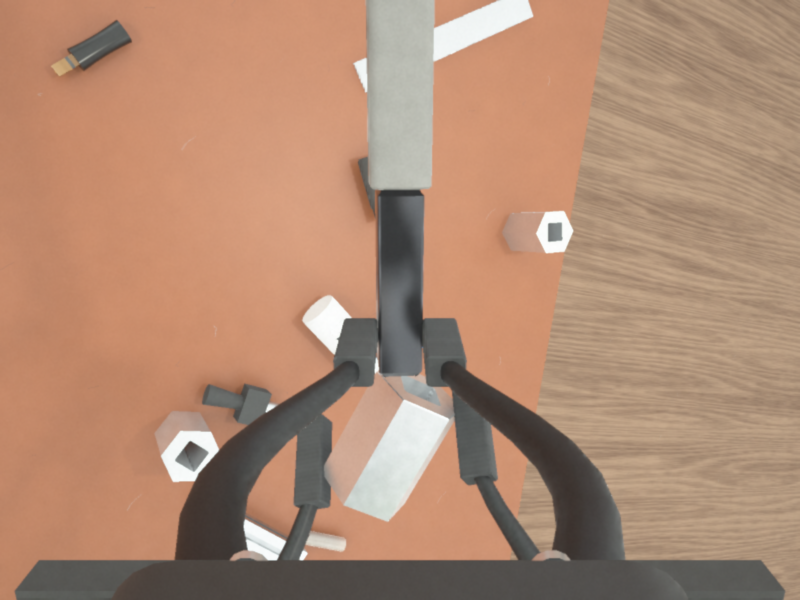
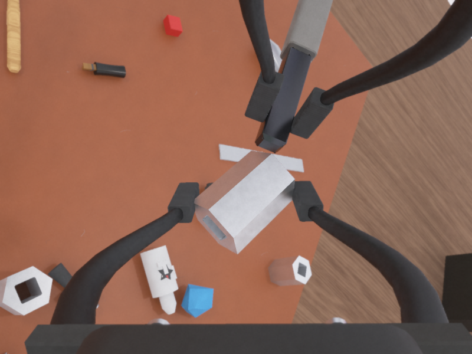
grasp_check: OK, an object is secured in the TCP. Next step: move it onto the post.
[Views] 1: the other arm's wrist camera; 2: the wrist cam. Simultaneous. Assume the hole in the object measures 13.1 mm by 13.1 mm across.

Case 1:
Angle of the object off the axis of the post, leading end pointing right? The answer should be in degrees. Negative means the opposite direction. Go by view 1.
+28
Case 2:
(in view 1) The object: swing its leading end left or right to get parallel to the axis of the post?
Left
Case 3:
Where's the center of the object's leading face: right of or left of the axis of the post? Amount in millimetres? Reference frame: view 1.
6.6 mm right
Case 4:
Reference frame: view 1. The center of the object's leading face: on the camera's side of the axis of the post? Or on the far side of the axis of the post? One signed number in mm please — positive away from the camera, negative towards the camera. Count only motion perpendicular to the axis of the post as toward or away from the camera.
+7.0
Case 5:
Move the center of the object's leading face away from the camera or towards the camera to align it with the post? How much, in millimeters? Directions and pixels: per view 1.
7.0 mm towards
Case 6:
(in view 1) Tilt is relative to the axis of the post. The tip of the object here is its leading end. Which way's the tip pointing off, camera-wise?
Away from the camera.
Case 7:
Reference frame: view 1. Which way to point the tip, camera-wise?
Toward the camera.
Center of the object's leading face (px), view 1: (420, 389)
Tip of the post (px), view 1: (399, 370)
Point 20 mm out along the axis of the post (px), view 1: (398, 428)
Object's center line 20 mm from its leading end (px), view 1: (391, 440)
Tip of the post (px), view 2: (269, 146)
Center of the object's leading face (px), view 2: (273, 174)
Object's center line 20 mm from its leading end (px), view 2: (244, 200)
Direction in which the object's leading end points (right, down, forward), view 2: [0.70, -0.61, 0.37]
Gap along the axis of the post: 9.9 mm
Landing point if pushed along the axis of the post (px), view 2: (278, 156)
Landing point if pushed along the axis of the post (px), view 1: (420, 361)
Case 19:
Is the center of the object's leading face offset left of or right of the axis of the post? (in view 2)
Right
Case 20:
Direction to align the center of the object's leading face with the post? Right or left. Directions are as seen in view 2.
Left
